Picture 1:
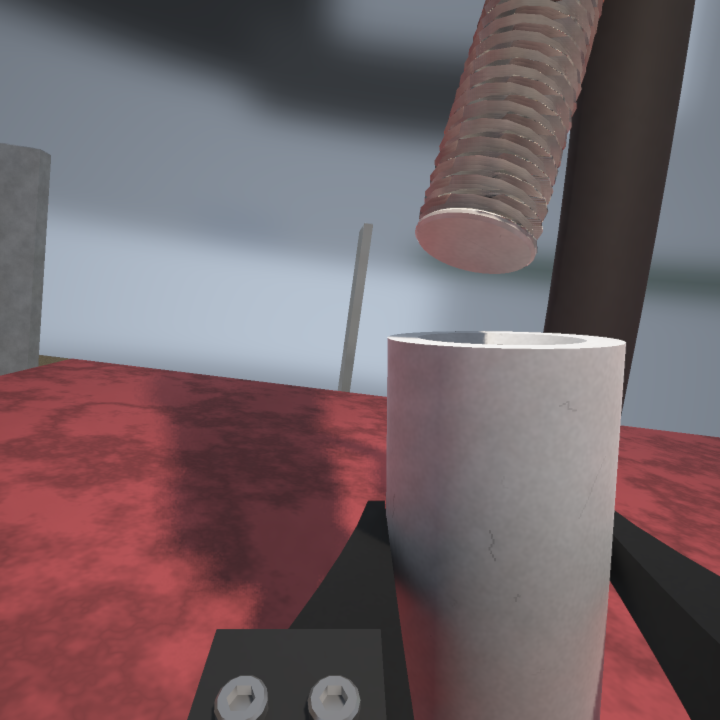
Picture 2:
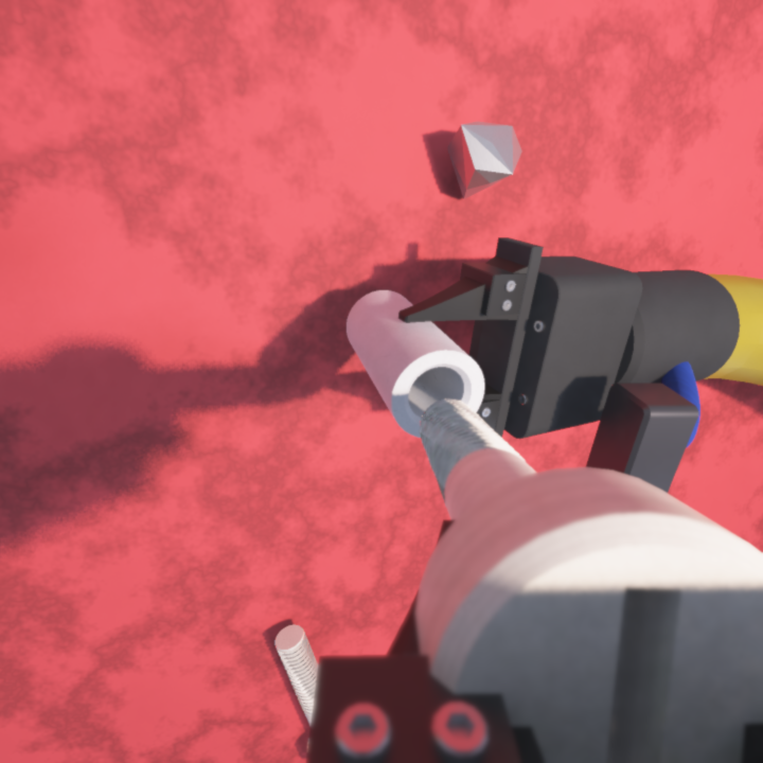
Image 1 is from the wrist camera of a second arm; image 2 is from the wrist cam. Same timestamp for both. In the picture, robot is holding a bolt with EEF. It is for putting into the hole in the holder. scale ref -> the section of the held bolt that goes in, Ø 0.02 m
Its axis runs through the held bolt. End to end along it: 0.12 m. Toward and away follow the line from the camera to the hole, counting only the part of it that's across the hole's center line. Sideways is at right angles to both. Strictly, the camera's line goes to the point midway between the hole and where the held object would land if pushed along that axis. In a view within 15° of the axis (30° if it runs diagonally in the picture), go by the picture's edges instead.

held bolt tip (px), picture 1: (472, 248)
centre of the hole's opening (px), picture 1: (497, 337)
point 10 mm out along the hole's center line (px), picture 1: (500, 274)
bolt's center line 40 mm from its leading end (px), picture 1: (531, 40)
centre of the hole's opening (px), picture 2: (438, 396)
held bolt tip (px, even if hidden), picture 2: (448, 427)
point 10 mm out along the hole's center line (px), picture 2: (449, 409)
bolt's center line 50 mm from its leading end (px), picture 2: (479, 475)
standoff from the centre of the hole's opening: 14.2 mm
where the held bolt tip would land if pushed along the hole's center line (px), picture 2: (432, 406)
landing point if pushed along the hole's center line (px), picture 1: (469, 337)

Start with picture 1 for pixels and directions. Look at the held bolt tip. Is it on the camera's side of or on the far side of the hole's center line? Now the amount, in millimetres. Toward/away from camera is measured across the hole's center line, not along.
far side, 0.5 mm

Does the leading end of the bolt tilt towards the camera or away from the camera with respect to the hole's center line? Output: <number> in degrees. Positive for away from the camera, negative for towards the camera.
-20

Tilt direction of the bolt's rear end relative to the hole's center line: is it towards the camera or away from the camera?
away
